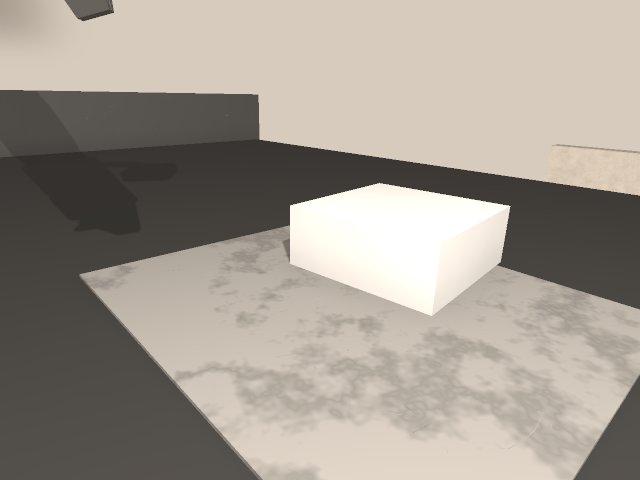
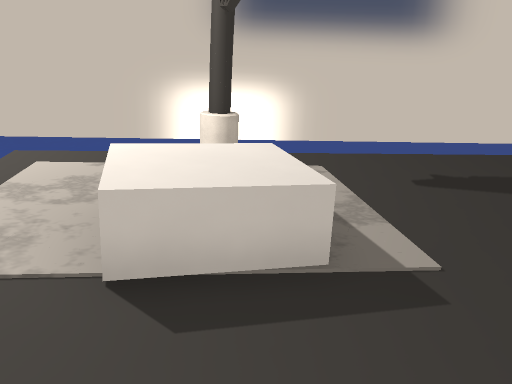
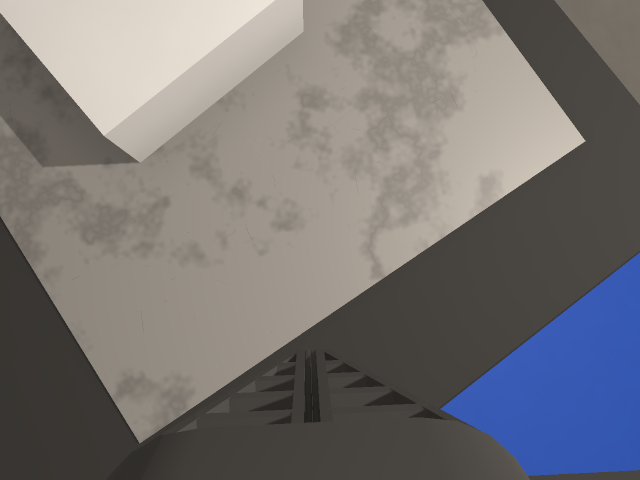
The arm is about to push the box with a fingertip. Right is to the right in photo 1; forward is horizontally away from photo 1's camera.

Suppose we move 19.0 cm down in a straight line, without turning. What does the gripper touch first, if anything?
Nothing
